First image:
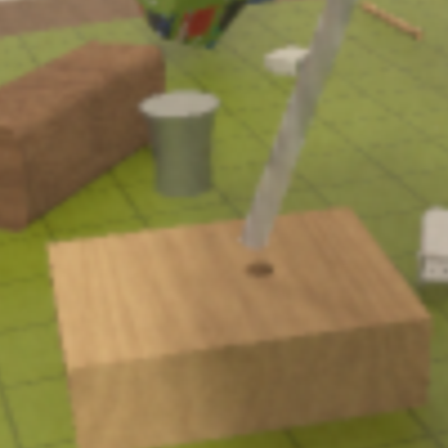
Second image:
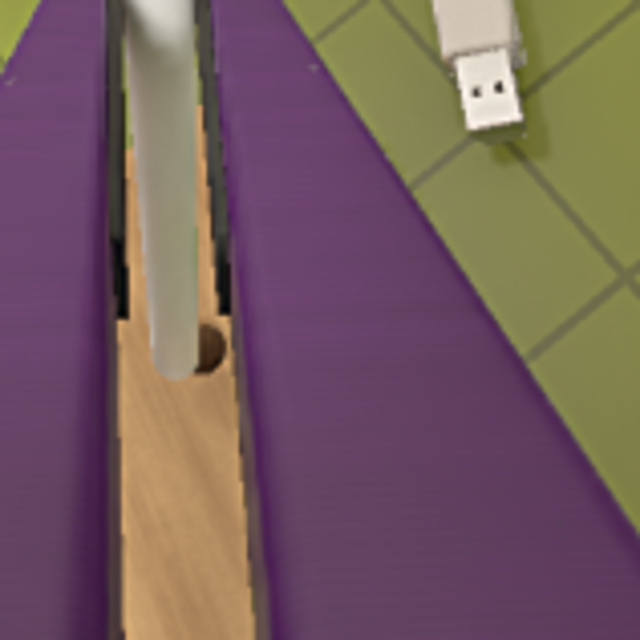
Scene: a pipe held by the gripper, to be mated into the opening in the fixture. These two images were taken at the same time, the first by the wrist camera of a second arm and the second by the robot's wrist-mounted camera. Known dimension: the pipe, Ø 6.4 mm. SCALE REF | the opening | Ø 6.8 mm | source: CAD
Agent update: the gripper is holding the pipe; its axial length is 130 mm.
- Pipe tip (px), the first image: (252, 242)
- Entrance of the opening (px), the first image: (259, 269)
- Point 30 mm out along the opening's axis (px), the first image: (256, 157)
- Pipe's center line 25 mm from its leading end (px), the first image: (284, 153)
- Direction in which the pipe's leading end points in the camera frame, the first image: [-0.34, 0.77, 0.55]
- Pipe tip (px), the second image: (175, 354)
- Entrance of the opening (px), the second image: (202, 347)
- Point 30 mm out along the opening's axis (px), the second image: (121, 282)
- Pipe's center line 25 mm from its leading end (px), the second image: (172, 291)
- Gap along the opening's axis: 8.7 mm
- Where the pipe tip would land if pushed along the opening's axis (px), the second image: (197, 372)
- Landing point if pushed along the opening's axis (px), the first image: (253, 274)
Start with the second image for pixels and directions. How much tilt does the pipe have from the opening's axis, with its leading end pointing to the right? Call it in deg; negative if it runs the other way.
-19.6
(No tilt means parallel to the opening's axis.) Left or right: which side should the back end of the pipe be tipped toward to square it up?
Left
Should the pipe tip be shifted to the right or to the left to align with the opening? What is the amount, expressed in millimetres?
0.8 mm right
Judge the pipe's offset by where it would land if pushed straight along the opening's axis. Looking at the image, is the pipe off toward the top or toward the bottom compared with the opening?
It's off toward the bottom of the image.
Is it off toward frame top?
No
